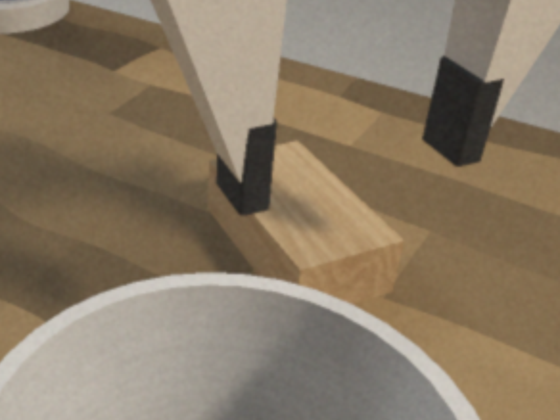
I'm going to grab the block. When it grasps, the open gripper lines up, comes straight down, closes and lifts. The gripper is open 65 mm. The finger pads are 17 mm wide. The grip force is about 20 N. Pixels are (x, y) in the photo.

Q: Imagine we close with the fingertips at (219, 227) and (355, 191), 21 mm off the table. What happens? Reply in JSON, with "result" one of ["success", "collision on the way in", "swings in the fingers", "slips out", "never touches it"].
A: {"result": "success"}
